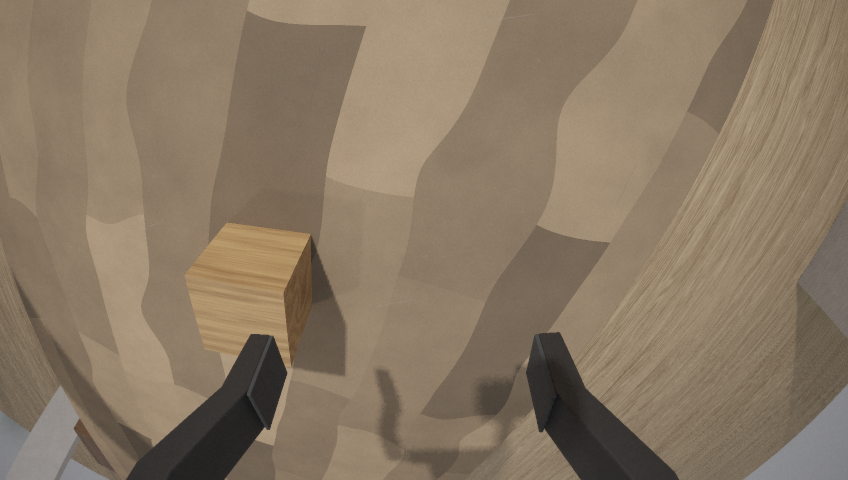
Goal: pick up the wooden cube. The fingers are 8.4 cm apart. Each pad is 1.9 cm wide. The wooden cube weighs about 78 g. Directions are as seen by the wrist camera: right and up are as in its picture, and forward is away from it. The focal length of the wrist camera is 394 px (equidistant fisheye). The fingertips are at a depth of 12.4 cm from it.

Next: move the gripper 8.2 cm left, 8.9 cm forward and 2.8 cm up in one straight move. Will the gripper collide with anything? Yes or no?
Yes

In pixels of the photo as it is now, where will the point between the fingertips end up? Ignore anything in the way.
(267, 257)
